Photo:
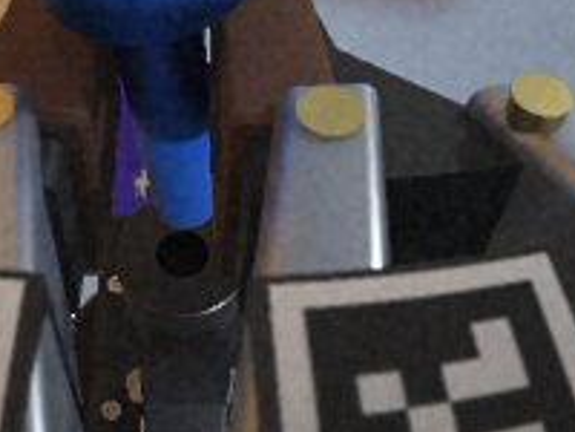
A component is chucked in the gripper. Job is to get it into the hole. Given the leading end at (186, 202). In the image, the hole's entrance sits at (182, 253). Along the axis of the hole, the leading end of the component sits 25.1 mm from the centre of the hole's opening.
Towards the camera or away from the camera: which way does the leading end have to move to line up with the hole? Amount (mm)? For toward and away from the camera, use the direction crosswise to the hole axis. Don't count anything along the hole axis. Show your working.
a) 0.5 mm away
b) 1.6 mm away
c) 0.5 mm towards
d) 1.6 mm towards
Leading end at (186, 202), hole at (182, 253)
Gap along the axis ≈ 25.1 mm
Pushed straight in, it lands at (185, 262)
Its miss has a component of 8.8 px towards the camera
Scale that way ≈ 5.63 px/mm
Offset = 8.8 / 5.63 = 1.6 mm
Answer: b
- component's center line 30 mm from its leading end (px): (165, 77)
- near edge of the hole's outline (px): (181, 278)
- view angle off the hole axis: 20°
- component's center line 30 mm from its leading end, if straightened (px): (188, 76)
